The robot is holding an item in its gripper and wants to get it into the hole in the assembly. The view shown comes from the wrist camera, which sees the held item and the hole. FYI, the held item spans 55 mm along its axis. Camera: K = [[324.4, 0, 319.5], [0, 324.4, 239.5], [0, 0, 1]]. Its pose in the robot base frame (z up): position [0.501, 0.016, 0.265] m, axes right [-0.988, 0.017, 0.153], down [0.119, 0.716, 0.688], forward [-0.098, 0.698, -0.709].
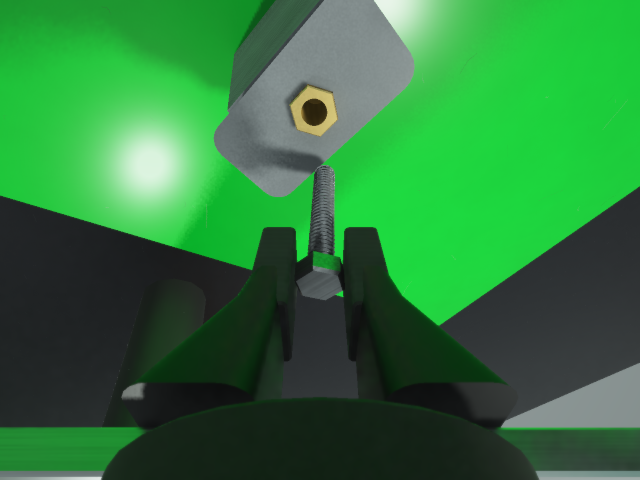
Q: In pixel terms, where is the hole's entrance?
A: (314, 112)

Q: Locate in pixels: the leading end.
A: (324, 173)

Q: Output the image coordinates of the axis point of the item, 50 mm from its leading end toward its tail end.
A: (320, 271)

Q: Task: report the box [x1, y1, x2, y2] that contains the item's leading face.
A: [314, 164, 334, 181]

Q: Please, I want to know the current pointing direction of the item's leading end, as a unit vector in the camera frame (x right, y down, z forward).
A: [0.03, -0.69, 0.73]

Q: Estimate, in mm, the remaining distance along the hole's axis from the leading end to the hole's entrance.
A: Unclear from nearly end-on: roughly 0 to 7 mm. A side view would help.

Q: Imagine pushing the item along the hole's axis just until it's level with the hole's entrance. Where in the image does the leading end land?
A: (324, 171)

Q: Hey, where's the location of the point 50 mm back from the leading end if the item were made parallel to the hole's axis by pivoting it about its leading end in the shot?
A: (326, 251)

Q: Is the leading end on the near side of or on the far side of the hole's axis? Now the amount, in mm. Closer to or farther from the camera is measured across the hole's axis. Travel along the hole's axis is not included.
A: Far side, 22 mm

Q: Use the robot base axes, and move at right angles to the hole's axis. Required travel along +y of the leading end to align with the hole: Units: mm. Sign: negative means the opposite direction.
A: -22

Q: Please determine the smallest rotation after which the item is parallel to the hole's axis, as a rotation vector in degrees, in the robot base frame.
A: [8, -2, -2]

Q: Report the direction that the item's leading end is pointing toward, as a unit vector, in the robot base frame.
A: [-0.19, 0.02, -0.98]

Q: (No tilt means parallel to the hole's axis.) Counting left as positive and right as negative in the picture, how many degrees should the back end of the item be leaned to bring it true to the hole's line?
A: -2°

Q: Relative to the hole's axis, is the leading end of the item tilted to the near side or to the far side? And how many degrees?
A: Near side, 8°

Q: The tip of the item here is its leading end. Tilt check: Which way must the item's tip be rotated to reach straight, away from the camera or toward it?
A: The tip must be rotated 8° away from the camera.

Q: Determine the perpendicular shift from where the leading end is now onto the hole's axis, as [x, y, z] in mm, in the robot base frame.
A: [2.8, -21.6, -4.0]
